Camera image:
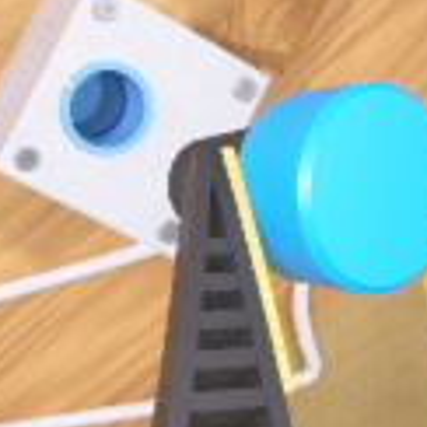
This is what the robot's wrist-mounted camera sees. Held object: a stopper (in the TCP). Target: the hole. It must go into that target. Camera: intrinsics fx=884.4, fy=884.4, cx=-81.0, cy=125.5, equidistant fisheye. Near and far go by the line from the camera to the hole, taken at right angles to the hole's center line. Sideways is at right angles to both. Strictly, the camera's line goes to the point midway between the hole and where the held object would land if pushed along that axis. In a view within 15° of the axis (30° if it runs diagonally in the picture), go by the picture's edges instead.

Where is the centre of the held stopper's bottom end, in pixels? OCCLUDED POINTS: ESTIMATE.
(207, 184)
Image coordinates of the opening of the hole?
(107, 109)
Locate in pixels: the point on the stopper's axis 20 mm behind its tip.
(283, 186)
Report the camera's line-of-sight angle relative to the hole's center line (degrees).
17
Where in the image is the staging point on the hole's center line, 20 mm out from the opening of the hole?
(133, 121)
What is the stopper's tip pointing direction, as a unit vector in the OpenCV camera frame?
[-0.20, 0.05, 0.98]
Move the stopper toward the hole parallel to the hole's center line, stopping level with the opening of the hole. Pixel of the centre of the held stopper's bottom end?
(98, 123)
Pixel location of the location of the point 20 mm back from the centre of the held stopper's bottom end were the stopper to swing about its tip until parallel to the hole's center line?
(262, 215)
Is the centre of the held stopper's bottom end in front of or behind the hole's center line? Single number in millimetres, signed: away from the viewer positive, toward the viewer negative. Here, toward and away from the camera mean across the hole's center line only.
0
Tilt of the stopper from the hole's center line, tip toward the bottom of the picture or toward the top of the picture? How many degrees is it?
14° down
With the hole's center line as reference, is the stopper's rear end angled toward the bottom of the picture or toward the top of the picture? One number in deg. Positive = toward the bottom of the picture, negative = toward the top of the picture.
-14
